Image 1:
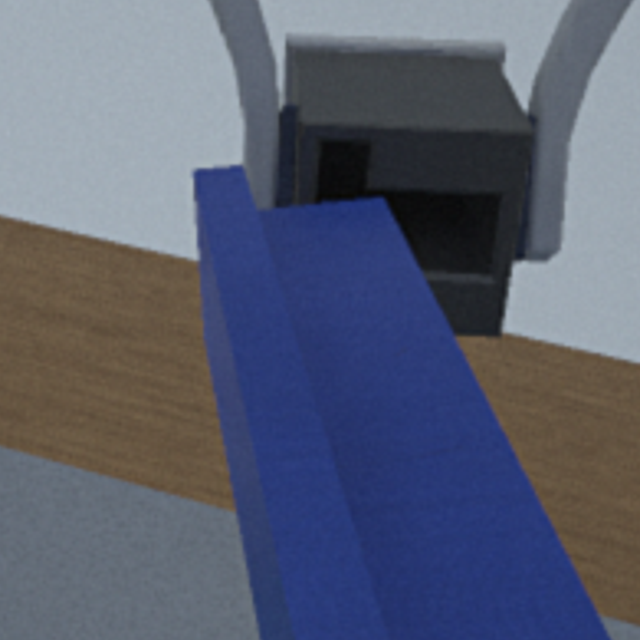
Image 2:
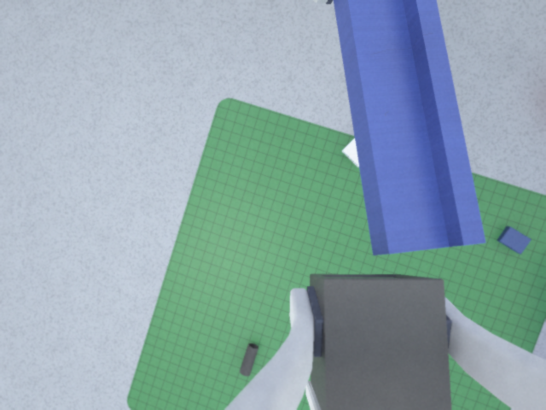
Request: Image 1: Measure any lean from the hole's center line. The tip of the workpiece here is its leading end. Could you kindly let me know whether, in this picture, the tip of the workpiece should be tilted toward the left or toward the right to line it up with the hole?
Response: The tip should be tilted toward the right.

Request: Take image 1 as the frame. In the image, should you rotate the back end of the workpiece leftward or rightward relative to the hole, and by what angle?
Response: Leftward, 7°

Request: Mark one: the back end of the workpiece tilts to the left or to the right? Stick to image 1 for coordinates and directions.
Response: right

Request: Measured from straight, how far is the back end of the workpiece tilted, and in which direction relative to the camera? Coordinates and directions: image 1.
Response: 2°, away from the camera

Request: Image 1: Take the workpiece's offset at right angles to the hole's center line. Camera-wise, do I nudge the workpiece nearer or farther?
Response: farther

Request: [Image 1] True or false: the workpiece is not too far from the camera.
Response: True

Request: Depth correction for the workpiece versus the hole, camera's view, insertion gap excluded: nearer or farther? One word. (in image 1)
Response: farther

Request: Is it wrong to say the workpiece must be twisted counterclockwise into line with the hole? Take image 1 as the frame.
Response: Yes

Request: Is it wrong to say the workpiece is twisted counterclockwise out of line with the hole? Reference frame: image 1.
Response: No

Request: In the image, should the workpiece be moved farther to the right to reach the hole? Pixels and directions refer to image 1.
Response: Yes
